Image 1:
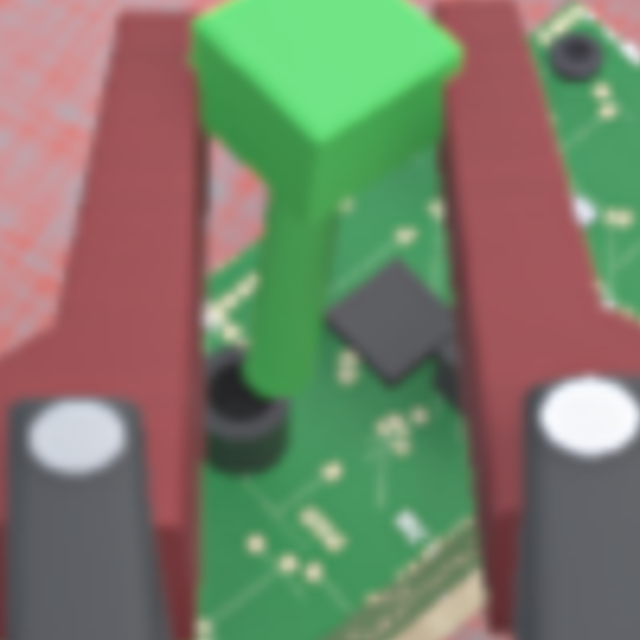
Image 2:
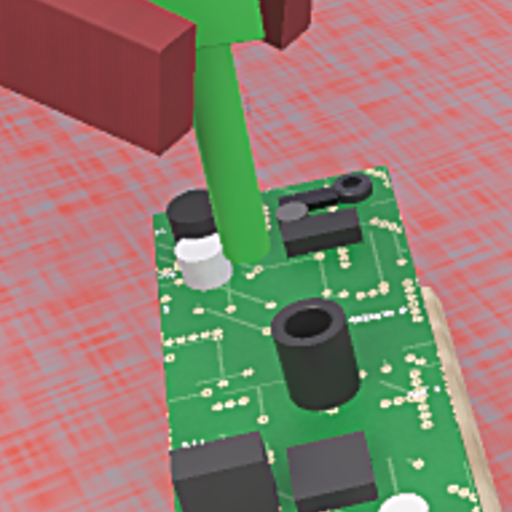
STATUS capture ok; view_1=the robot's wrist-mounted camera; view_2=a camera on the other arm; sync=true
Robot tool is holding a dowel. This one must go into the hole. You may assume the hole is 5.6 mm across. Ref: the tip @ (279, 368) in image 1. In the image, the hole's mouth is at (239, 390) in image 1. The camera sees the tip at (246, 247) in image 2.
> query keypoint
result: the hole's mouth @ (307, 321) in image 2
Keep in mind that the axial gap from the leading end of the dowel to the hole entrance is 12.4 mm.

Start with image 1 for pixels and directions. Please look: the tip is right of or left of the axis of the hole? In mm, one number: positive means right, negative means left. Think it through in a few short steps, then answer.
Tip at (279, 368), hole at (239, 390)
Gap along the axis ≈ 12.4 mm
Pushed straight in, it lands at (279, 423)
Its miss has a component of 39.2 px right
Scale that way ≈ 12.1 px/mm
Offset = 39.2 / 12.1 = 3.2 mm
Answer: +3.2

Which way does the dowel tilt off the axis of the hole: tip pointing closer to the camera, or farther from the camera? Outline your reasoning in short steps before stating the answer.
Tip at (279, 368)
30 mm back along its center line: (313, 138)
If it were straight, that would be at (276, 193)
The difference has a component of 56.0 px farther from the camera
At about 13.3 px/mm, that's 56.0 / 13.3 = 4.2 mm
Its tail end leans asin(4.2 / 30) = 8° that way, so its tip points closer to the camera
Answer: Closer

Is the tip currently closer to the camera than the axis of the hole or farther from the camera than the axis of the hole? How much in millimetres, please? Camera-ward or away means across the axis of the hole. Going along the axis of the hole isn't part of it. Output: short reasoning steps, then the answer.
Image 1: tip at (279, 368), hole at (239, 390)
Image 2: tip at (246, 247), hole at (307, 321)
Let g be the gap along the axis, d the offset away from image 1's camera, and s the offset to the right in image 1
s ≈ 3.2 mm
In image 1 it looks 1.6 mm out along the axis: 0.37 g + 0.93 d - 0.02 s = 1.6
In image 2 it looks 9.6 mm out along the axis: 0.8 g - 0.39 d - 0.46 s = 9.6
Solving: g = 12.3 mm, d = -3.1 mm
Answer: Closer, 3.1 mm
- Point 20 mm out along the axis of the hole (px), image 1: (233, 293)
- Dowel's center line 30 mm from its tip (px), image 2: (197, 22)
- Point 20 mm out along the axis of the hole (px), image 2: (270, 178)
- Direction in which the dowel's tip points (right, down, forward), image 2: [0.01, 0.62, 0.78]
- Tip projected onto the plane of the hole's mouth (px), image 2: (270, 333)
